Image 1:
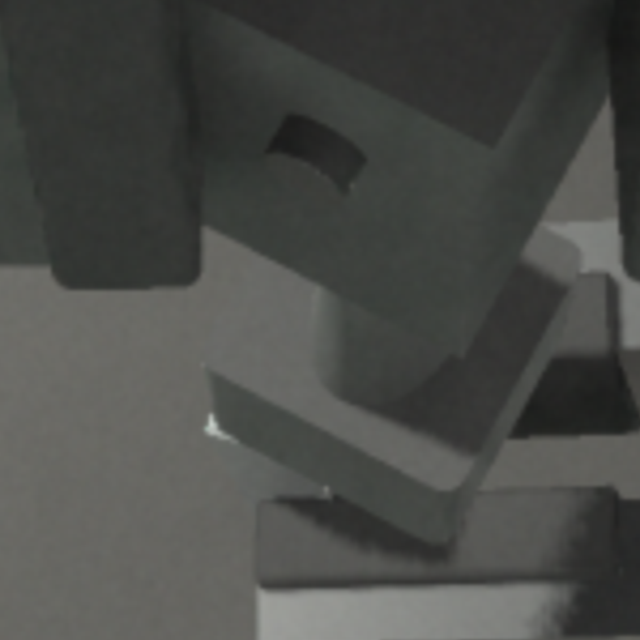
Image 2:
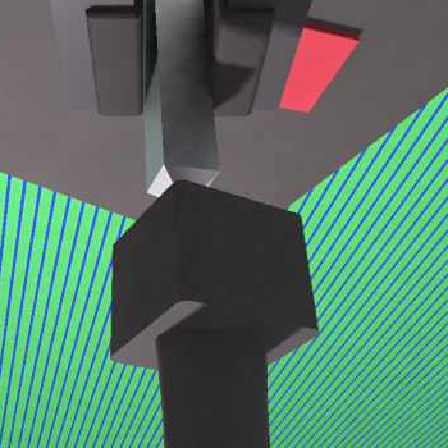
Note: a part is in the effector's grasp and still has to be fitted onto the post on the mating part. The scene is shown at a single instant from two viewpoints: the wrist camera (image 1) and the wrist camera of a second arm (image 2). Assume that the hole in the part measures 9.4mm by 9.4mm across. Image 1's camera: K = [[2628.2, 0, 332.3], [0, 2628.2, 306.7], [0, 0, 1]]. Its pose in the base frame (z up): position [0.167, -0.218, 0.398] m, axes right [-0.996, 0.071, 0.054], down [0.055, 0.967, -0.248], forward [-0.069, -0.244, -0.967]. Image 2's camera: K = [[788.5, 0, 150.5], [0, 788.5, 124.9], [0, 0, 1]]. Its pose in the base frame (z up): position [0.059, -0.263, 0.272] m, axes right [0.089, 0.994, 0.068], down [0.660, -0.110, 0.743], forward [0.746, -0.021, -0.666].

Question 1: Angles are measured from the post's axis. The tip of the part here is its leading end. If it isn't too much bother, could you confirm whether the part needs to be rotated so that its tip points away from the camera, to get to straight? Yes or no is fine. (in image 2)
No
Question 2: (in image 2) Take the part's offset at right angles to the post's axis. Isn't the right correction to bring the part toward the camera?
No
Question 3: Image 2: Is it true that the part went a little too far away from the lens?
No
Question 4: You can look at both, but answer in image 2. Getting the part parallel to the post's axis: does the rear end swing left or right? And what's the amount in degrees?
Right, 1 degree
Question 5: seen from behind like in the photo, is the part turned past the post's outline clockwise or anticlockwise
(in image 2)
clockwise
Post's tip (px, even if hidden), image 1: (274, 389)
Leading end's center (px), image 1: (389, 373)
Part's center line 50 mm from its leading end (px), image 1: (404, 119)
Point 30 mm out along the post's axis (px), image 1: (223, 276)
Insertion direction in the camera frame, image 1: [0.09, 0.28, 0.96]
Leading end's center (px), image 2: (204, 231)
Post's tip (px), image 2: (183, 192)
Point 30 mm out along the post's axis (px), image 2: (196, 389)
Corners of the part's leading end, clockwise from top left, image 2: (177, 175), (305, 214), (227, 276), (108, 246)
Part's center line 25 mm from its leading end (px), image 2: (216, 416)
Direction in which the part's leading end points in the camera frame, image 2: [-0.01, -0.78, 0.62]
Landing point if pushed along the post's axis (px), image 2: (198, 159)
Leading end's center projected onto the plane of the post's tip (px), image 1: (399, 411)
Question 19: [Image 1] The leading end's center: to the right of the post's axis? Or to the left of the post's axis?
Right
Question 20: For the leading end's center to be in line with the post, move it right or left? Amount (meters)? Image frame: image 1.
Left, 0.008 m
